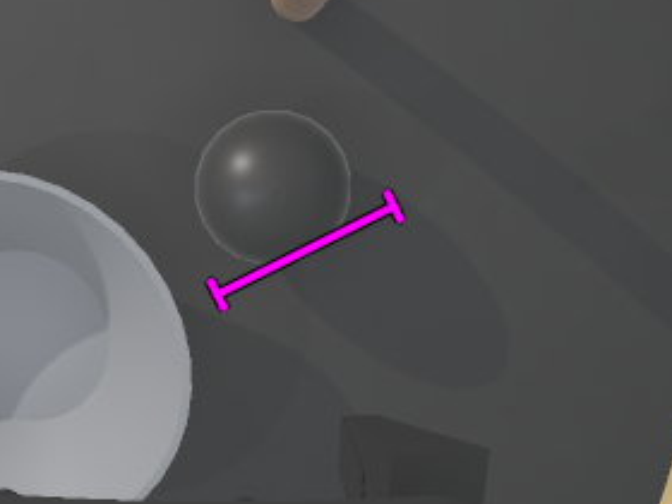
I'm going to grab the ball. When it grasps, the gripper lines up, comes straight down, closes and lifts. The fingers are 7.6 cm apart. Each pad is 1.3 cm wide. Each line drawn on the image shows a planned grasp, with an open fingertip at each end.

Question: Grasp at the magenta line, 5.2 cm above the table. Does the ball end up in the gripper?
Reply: No.
